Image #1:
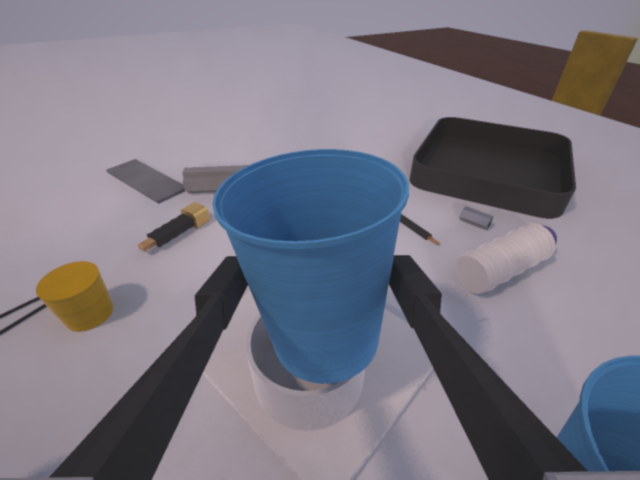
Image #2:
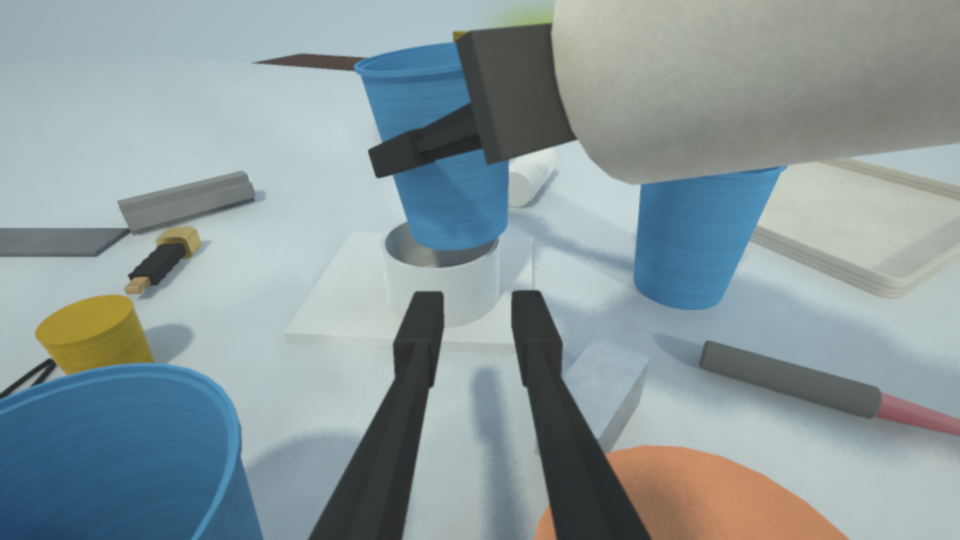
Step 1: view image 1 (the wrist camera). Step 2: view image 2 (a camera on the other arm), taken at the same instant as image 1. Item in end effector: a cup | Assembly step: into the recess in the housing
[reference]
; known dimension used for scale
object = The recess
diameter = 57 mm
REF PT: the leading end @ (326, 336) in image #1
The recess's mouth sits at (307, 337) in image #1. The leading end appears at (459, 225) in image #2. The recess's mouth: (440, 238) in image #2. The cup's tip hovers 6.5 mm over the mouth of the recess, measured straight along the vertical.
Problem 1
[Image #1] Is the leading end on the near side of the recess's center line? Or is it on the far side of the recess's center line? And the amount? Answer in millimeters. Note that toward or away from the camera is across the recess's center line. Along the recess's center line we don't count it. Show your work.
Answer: Image #1: leading end at (326, 336), recess at (307, 337)
Image #2: leading end at (459, 225), recess at (440, 238)
Let g be the gap along the axis, d the offset away from image #1's camera, and s the offset to the right in image #1
s ≈ 9.4 mm
In image #1 it looks -0.3 mm out along the axis: 0.59 g + 0.81 d - 0.03 s = -0.3
In image #2 it looks 6.3 mm out along the axis: 0.88 g + 0.4 d + 0.26 s = 6.3
Solving: g = 6.6 mm, d = -4.8 mm
Final answer: near side, 4.8 mm

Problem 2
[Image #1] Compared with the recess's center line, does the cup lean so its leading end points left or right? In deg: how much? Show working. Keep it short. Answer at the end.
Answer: Leading end at (326, 336)
50 mm back along its center line: (317, 255)
If it were straight, that would be at (327, 259)
The difference has a component of 9.7 px left
At about 2.5 px/mm, that's 9.7 / 2.5 = 3.9 mm
Its rear end leans asin(3.9 / 50) = 4° that way, so its leading end points right
Final answer: right, 4°

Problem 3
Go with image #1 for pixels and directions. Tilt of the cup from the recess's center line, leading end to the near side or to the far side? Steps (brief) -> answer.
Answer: If it were straight, the cup would be seen about 36° from end-on
It's seen about 39° from end-on
Its rear end leans 39 - 36 = 3° to the far side, so its leading end points to the near side
Final answer: near side
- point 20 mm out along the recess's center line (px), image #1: (306, 311)
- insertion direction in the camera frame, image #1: [0.00, 0.78, 0.63]
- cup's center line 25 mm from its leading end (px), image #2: (453, 179)
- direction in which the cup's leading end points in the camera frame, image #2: [0.11, 0.84, 0.54]
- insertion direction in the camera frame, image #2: [0.01, 0.84, 0.54]
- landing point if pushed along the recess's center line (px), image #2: (460, 236)
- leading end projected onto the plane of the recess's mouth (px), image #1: (326, 344)

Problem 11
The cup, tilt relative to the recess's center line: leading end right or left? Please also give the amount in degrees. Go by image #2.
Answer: right, 5°

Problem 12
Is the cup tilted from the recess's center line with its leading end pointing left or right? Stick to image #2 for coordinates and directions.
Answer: right
